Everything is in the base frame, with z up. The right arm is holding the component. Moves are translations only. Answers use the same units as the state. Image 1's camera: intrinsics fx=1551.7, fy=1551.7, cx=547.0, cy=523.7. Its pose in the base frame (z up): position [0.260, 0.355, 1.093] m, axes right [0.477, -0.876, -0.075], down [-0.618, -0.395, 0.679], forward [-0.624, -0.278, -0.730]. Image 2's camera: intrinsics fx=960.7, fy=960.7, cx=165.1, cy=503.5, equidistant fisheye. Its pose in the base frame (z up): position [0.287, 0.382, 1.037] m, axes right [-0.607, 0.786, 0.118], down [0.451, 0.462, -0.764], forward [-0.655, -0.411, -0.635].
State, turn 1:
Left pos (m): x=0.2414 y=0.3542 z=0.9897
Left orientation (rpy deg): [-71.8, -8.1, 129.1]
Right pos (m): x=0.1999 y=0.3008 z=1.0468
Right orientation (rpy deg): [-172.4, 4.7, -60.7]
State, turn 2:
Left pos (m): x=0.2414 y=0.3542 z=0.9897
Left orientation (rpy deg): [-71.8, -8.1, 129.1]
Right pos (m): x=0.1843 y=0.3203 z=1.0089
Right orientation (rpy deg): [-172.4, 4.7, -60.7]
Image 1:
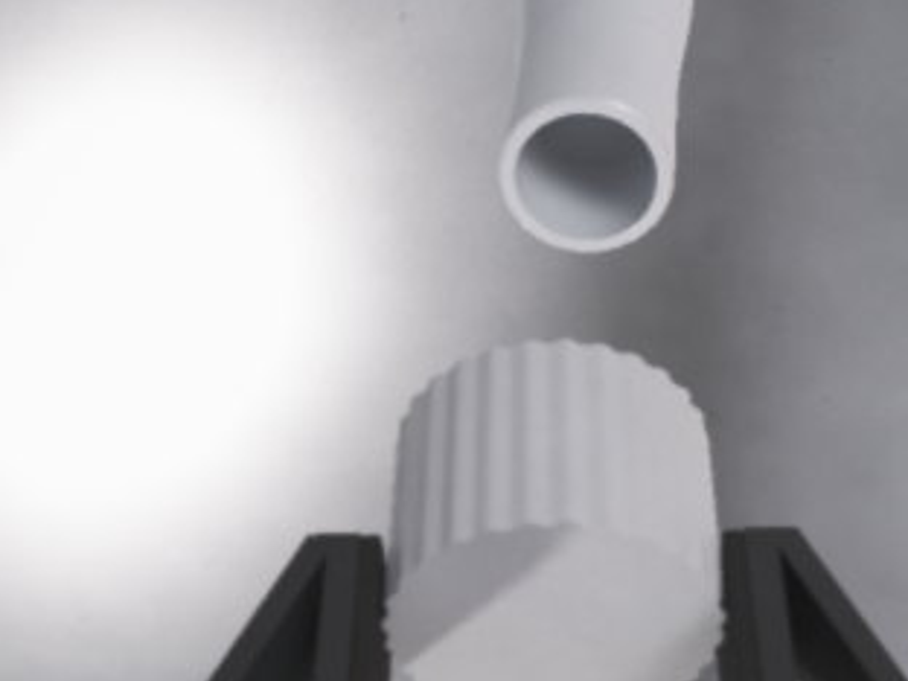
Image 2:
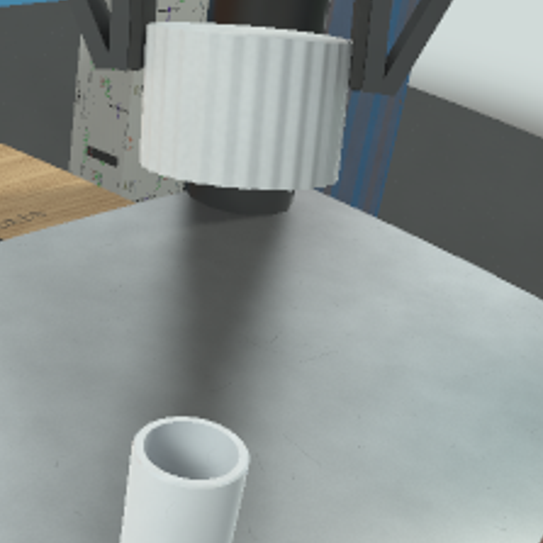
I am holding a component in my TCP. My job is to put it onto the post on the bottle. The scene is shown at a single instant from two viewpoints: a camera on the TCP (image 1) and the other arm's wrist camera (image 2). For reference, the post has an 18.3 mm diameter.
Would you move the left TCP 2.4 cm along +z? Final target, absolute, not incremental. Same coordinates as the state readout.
x=0.2414 y=0.3542 z=1.0137
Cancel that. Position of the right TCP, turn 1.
x=0.1999 y=0.3008 z=1.0468
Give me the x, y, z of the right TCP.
x=0.1843 y=0.3203 z=1.0089
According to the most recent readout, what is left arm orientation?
[-71.8, -8.1, 129.1]
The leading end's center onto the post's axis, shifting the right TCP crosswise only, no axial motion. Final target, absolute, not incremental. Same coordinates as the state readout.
x=0.1825 y=0.3191 z=1.0089
